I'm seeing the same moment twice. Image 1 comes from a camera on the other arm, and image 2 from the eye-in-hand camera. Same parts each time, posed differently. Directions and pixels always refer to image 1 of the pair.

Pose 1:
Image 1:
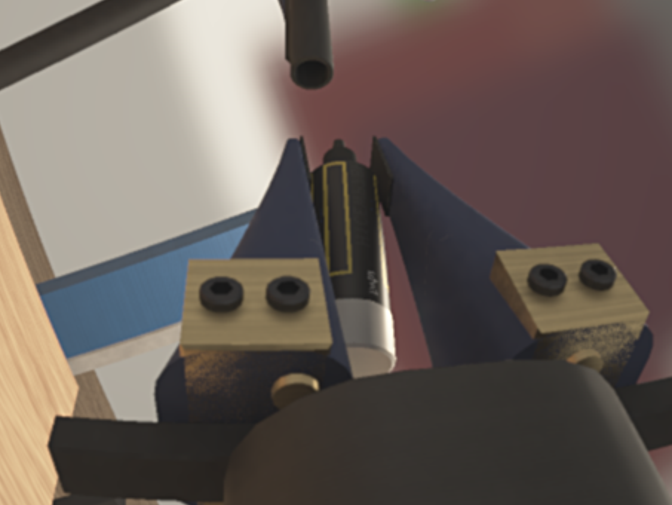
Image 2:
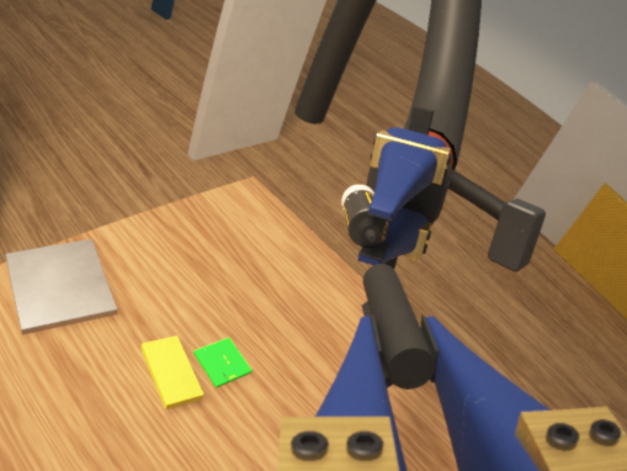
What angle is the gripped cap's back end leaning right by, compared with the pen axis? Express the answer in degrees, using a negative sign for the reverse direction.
0
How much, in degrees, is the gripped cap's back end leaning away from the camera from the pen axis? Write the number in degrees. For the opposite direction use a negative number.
-2
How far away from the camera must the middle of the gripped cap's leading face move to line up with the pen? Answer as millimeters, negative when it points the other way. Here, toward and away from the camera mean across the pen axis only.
2.3
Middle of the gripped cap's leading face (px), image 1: (311, 73)

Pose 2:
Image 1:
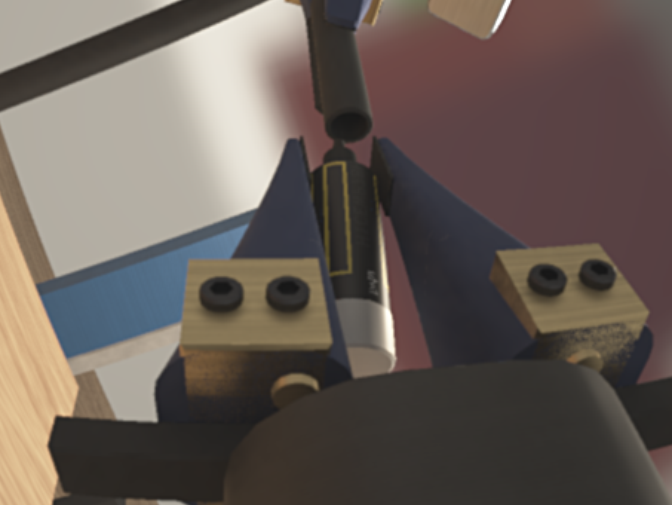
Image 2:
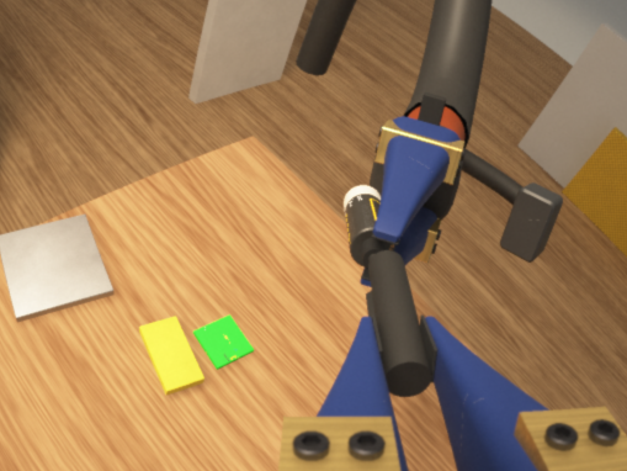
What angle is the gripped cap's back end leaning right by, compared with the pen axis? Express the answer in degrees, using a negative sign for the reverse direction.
-3
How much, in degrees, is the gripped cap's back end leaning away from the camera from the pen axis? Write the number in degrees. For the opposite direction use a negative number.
-1
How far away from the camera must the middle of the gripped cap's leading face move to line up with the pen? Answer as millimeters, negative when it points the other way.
2.2
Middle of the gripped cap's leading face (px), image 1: (349, 126)

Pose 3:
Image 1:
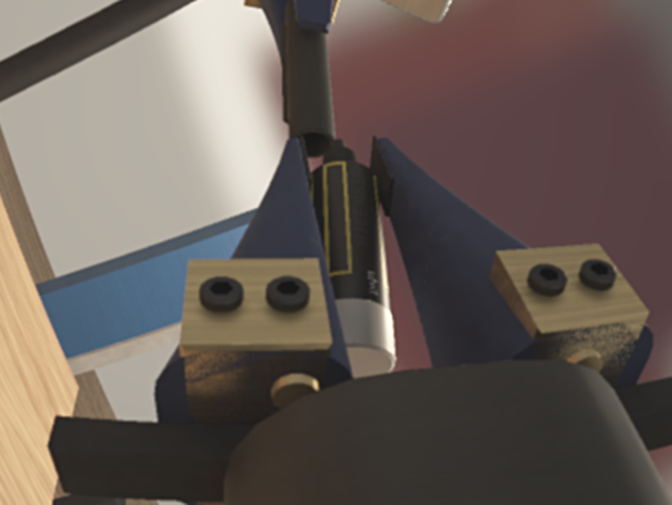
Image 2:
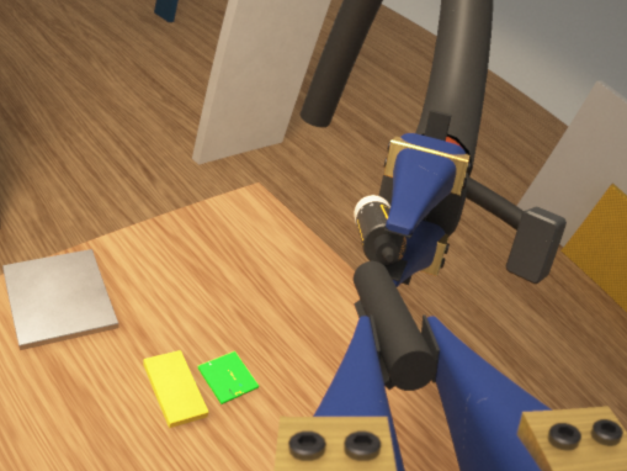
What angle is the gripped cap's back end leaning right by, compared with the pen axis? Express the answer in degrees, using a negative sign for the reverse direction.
-1
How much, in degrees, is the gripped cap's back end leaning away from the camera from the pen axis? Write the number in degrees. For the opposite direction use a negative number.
-7
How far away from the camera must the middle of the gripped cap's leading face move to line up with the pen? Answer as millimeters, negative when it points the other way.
-5.5
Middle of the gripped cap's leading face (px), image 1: (312, 144)

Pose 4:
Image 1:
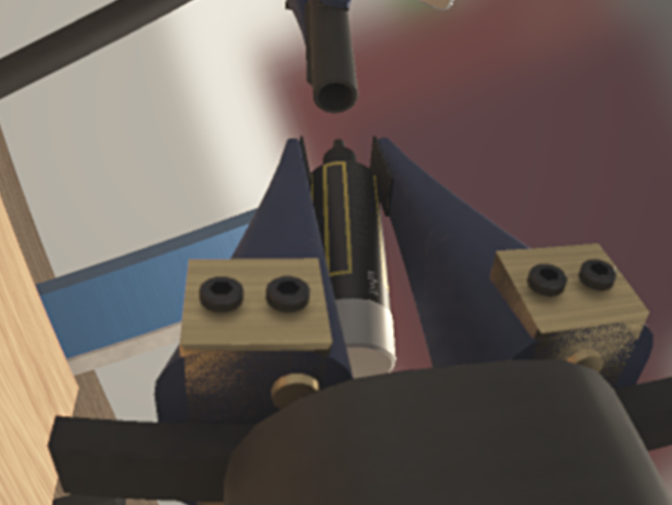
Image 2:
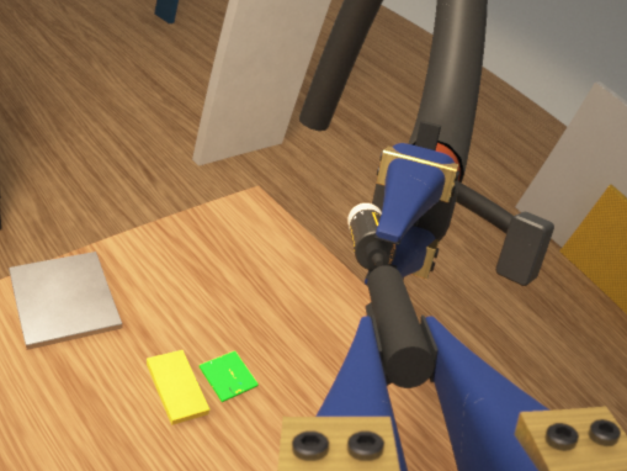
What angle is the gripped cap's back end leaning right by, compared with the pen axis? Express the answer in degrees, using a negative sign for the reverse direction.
0
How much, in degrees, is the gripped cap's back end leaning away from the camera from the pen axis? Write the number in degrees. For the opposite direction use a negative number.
0
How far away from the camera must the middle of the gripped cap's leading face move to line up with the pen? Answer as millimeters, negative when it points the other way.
0.0
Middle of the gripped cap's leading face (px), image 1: (335, 96)

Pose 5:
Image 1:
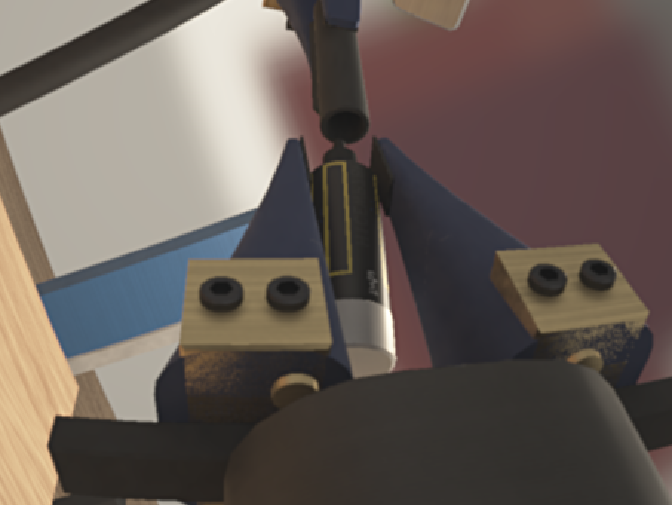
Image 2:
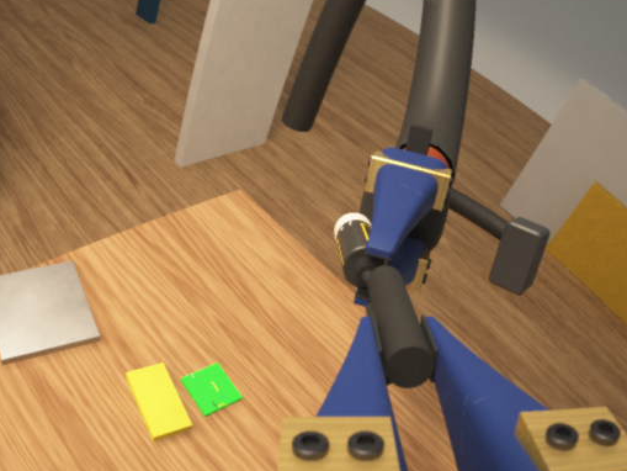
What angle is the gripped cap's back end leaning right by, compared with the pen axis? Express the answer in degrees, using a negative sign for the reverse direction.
-1
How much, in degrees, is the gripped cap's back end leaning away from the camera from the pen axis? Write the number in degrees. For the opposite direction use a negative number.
2
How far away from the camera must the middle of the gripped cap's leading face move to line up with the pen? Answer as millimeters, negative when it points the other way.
4.8
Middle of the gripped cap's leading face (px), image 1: (345, 126)

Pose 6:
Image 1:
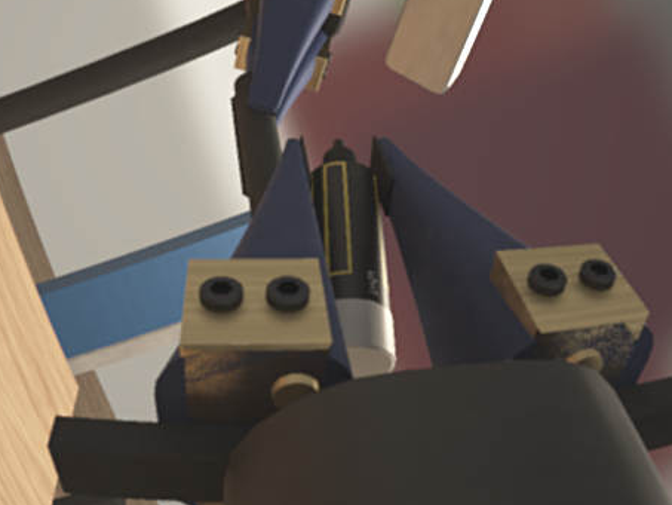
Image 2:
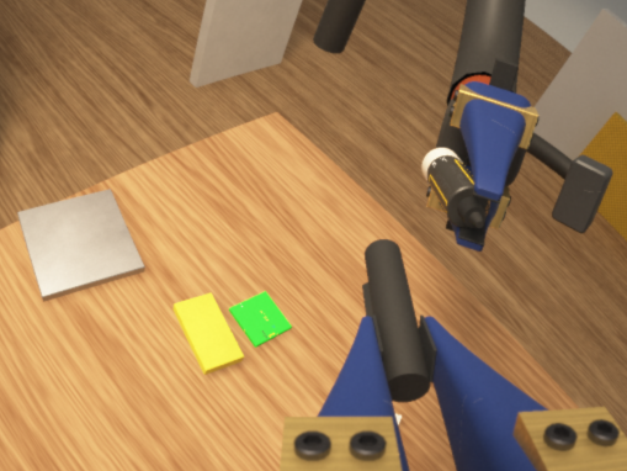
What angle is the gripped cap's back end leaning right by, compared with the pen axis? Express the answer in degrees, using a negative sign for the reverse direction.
-9
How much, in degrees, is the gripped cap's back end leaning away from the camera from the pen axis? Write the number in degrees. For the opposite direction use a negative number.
-3
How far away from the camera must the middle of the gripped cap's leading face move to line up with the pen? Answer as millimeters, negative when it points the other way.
-30.0
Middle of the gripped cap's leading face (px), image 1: (272, 215)
